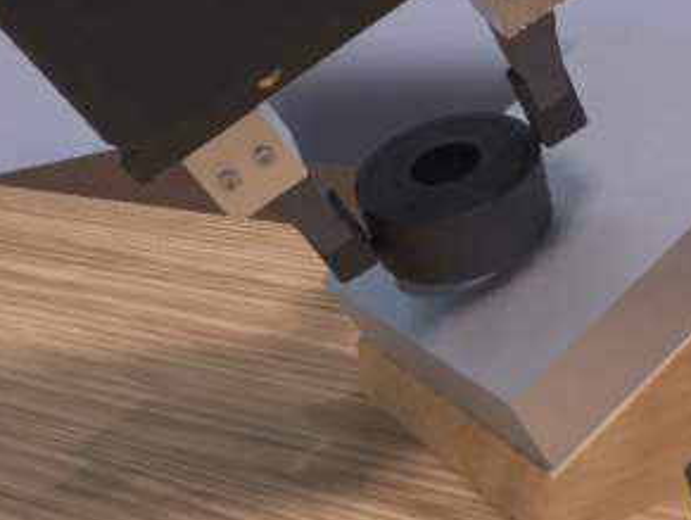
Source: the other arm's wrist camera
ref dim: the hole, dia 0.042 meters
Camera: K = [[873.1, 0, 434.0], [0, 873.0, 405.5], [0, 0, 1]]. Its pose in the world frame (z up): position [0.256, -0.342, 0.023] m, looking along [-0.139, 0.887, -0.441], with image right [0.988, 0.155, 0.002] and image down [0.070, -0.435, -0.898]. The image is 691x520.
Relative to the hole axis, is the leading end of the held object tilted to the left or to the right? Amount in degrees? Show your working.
Leading end at (462, 225)
10 mm back along its center line: (451, 188)
If it were straight, that would be at (441, 191)
The difference has a component of 10.7 px to the right
At about 4.57 px/mm, that's 10.7 / 4.57 = 2.3 mm
Its back end leans asin(2.3 / 10) = 13° that way, so its leading end points to the left
Final answer: 13 deg left
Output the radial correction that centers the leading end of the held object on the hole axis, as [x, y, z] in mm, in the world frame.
[-2.9, 7.0, 1.5]
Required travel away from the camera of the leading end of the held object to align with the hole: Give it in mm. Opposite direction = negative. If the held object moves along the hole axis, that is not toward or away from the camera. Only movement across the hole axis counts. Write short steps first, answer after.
Leading end at (462, 225), hole at (466, 232)
Gap along the axis ≈ 6.7 mm
Pushed straight in, it lands at (475, 246)
Its miss has a component of 17.0 px nearer to the camera
Scale that way ≈ 2.19 px/mm
Offset = 17.0 / 2.19 = 7.8 mm
Final answer: 7.8
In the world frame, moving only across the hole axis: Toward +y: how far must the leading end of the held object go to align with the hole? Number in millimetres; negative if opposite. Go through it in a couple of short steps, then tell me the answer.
Move to the right ≈ 0.1 mm, along [0.82, 0.24, 0.53]
Move further from the camera ≈ 7.7 mm, along [-0.39, 0.90, 0.19]
y: 0.1 × 0.24 + 7.7 × 0.9 = 7.0 mm
Final answer: 7.0
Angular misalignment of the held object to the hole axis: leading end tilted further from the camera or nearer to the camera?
Further
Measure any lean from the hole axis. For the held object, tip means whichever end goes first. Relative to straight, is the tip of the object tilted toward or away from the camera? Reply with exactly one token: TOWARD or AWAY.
AWAY
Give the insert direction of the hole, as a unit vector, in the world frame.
[0.43, 0.36, -0.83]
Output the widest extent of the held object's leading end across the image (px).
182
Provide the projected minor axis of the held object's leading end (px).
103
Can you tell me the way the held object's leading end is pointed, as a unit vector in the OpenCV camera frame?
[0.25, 0.67, 0.70]
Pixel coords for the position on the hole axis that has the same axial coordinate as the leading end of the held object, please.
(453, 211)
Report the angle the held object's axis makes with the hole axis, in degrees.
14
